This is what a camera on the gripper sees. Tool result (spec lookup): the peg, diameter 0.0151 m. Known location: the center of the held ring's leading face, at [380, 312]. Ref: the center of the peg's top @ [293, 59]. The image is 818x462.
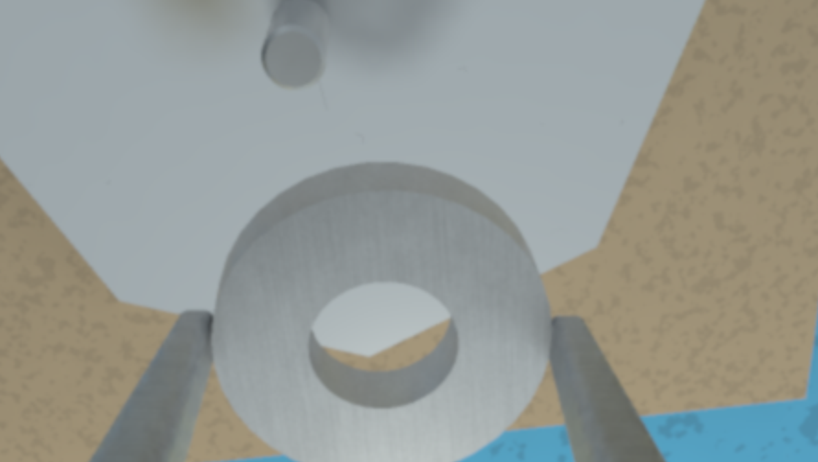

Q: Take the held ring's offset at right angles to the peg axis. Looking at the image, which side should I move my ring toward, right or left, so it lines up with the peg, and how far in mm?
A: Left, 20.7 mm

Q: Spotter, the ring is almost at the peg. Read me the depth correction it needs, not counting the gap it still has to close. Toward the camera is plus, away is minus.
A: +14.3 mm

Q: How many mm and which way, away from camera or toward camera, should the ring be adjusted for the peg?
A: 14.3 mm toward the camera.
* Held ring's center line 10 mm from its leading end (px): [383, 345]
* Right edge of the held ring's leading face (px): [536, 323]
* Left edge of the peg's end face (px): [265, 56]
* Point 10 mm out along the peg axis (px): [290, 73]
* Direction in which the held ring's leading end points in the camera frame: [-0.07, -0.55, 0.83]
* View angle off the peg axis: 17°
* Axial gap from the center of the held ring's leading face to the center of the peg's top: 85.3 mm
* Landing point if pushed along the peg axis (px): [376, 129]
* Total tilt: 2°
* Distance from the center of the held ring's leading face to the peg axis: 25.2 mm
